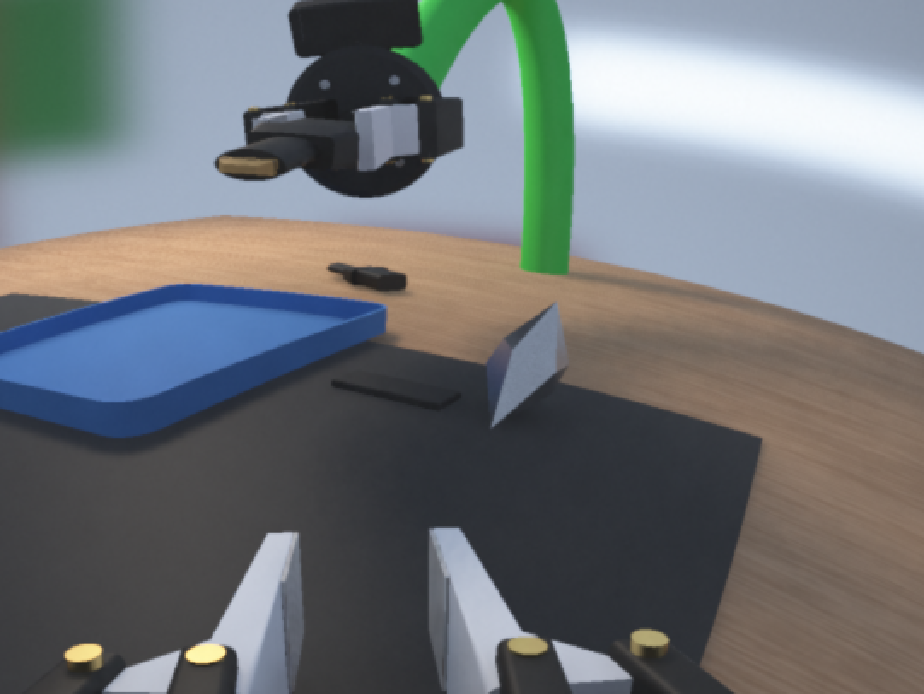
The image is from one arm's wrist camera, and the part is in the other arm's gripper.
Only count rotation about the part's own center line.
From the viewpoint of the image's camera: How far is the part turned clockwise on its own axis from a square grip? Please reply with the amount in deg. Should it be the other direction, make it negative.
9
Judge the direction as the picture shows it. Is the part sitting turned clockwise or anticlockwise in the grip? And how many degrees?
Clockwise, 9°
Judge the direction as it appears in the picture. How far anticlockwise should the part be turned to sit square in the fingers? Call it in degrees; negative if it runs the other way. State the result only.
9
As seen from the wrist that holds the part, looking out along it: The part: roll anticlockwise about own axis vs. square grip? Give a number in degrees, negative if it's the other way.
9
